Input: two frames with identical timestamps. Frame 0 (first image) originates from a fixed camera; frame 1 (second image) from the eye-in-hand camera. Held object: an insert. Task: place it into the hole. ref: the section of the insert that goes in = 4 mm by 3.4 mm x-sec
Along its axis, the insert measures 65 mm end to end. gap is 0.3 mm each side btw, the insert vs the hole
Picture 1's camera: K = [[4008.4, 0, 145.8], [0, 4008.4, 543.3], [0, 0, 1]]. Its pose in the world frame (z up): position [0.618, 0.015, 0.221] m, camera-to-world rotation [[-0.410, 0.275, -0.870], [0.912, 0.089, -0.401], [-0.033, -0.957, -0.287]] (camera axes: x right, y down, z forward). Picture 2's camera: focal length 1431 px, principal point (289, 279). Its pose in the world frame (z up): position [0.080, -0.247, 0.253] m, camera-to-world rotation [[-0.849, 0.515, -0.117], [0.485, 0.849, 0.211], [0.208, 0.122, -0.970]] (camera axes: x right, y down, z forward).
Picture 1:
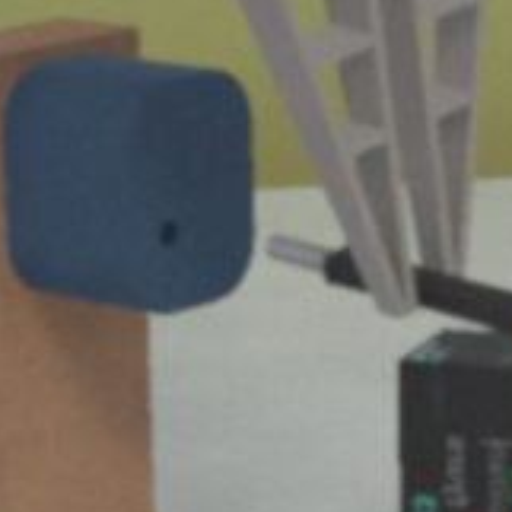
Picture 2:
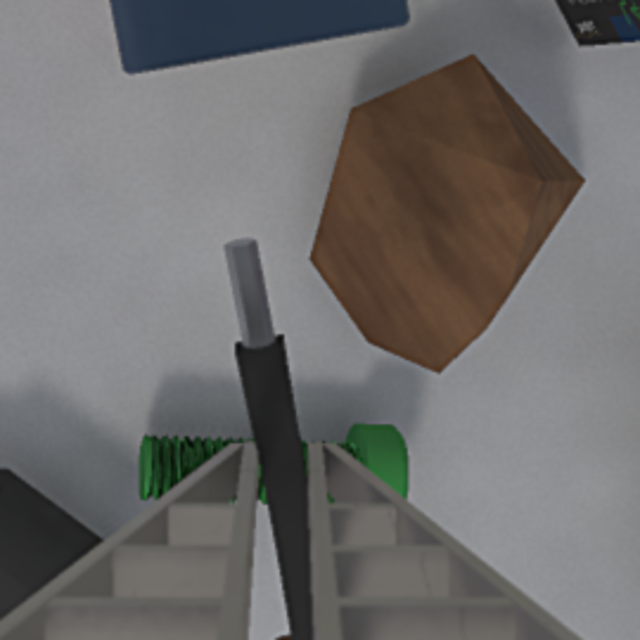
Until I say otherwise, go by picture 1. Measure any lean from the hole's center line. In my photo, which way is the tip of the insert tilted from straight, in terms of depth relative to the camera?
Toward the camera
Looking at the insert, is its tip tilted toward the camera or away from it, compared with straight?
toward
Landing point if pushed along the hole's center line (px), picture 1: (171, 228)
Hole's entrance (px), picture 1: (169, 235)
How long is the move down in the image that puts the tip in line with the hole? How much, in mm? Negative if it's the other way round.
1.1
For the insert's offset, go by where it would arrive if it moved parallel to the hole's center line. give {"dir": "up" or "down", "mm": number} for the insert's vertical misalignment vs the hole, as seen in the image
{"dir": "up", "mm": 1.1}
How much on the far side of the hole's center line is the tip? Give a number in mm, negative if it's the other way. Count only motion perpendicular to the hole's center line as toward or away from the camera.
0.2
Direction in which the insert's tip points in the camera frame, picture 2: [-0.17, -0.95, -0.25]
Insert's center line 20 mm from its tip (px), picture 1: (373, 273)
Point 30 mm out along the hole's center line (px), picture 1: (312, 259)
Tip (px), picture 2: (240, 242)
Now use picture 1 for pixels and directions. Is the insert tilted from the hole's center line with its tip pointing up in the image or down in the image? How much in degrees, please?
5° up
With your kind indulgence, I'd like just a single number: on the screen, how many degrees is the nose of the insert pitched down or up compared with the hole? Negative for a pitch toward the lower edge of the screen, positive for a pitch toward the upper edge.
+5°
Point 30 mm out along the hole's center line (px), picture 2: (247, 312)
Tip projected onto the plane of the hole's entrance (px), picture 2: (206, 61)
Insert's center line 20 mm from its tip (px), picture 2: (270, 400)
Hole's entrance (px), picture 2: (201, 62)
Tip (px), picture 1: (272, 245)
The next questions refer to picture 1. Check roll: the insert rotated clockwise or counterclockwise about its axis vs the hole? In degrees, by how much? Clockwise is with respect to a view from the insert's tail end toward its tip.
Can't tell exactly from this view: somewhere between 8° clockwise and 22° counterclockwise. A closer look or another angle would help.
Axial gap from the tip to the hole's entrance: 21.4 mm
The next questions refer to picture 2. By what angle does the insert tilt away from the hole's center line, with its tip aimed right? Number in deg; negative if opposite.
0
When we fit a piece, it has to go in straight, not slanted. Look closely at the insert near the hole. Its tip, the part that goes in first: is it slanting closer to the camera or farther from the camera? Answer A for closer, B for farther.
A
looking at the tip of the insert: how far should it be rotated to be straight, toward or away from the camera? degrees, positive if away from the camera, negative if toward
+5°
